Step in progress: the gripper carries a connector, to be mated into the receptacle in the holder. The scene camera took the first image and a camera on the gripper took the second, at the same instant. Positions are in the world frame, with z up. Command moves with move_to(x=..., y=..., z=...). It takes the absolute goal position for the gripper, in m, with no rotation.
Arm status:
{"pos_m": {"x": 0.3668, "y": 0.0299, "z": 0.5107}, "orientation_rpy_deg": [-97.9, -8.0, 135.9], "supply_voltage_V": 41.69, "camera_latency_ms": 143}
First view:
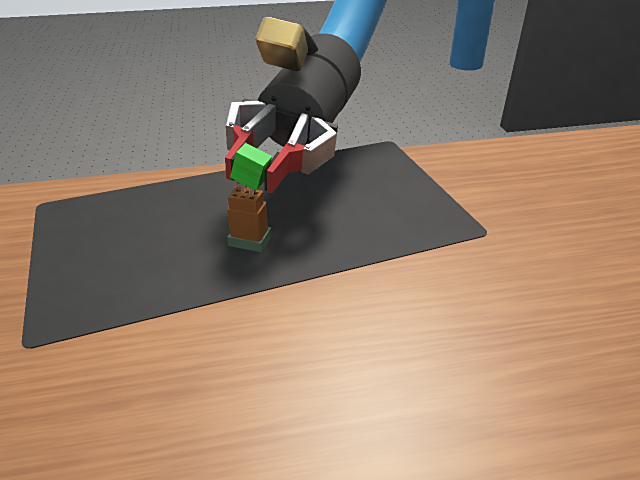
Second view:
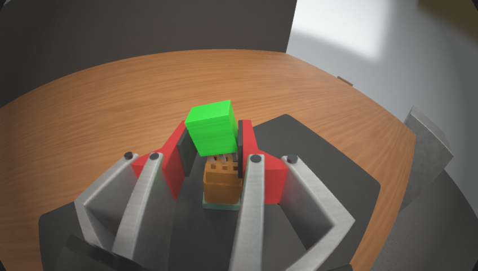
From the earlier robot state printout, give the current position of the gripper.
{"x": 0.3668, "y": 0.0299, "z": 0.5107}
